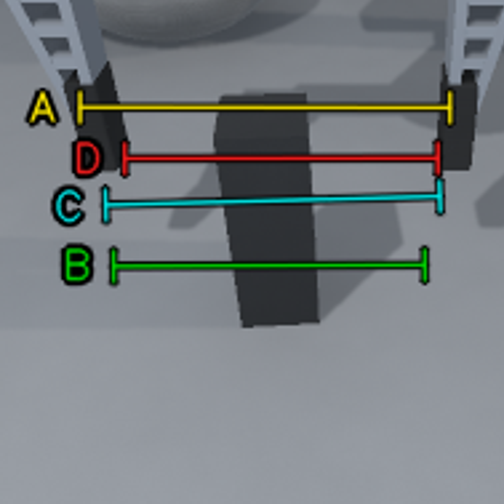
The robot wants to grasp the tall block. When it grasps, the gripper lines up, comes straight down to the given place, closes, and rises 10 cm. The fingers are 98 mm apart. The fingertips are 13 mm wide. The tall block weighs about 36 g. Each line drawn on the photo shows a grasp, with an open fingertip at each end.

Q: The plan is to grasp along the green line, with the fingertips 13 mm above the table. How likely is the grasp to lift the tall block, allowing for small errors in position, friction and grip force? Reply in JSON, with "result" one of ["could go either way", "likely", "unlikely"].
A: {"result": "likely"}
